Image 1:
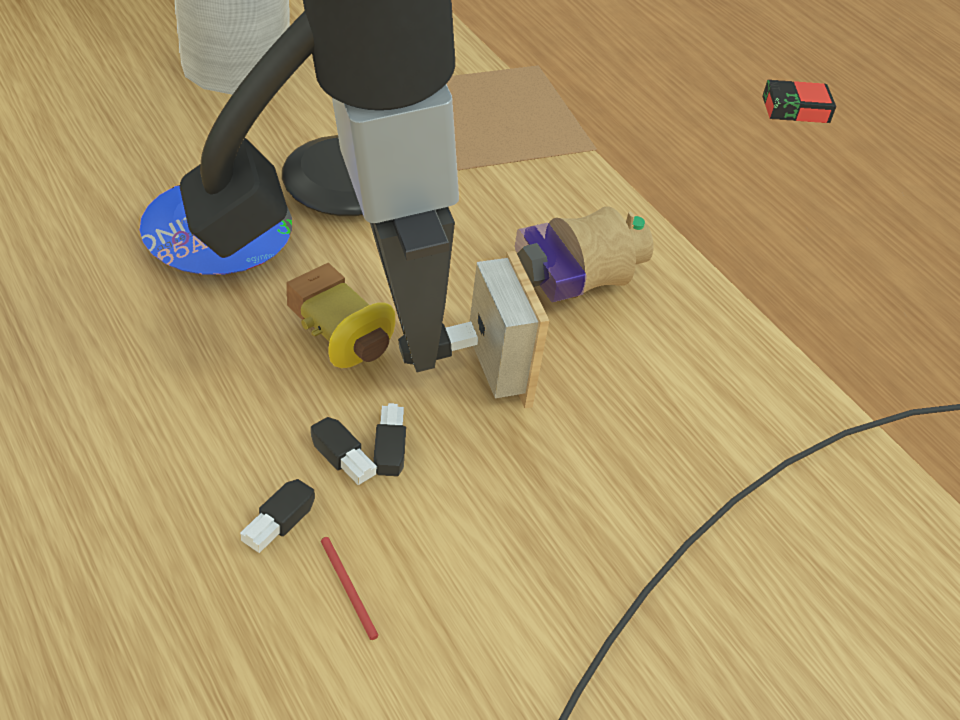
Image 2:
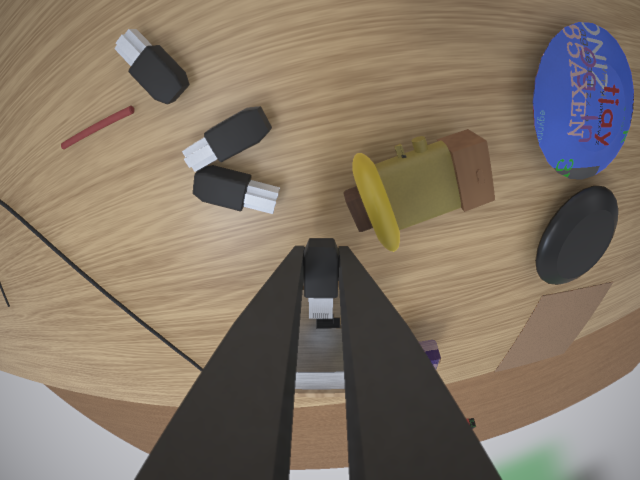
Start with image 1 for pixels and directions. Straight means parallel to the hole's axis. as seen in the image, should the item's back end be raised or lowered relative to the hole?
it should be raised.
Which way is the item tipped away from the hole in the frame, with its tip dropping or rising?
rising
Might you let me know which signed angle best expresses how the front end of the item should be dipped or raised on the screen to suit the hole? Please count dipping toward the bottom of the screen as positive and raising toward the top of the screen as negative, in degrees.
+5°
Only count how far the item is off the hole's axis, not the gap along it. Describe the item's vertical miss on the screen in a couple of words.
Too far down
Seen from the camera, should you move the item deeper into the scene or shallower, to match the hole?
Deeper
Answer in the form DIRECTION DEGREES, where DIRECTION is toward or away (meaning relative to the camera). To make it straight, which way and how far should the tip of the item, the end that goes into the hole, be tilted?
away 6
